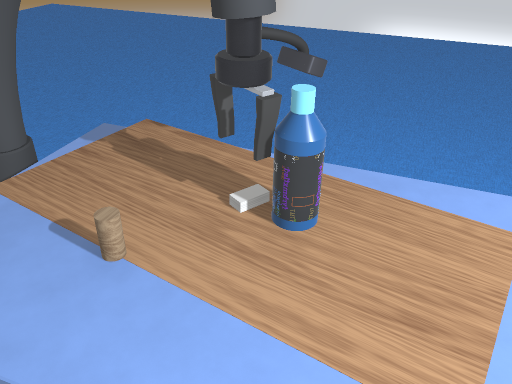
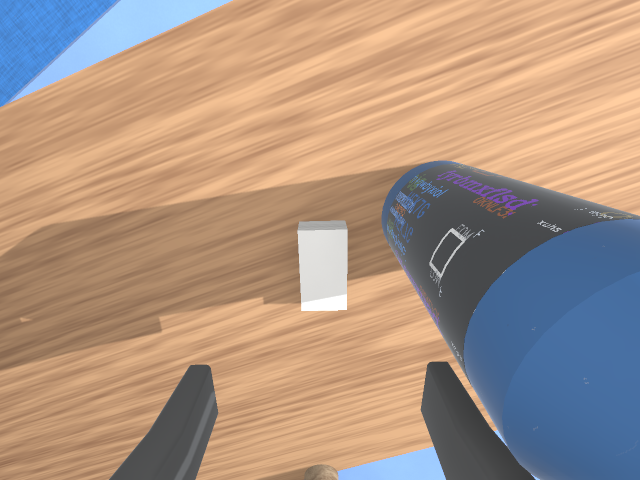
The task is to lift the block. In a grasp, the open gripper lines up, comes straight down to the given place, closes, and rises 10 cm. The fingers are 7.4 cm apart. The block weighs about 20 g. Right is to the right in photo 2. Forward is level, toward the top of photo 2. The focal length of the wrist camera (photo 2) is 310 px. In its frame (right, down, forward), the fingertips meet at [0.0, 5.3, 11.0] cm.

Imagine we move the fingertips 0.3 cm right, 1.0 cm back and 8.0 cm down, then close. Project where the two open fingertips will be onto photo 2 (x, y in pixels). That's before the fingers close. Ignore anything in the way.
[261, 296] and [383, 294]

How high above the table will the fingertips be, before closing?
1.1 cm

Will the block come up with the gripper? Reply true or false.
true
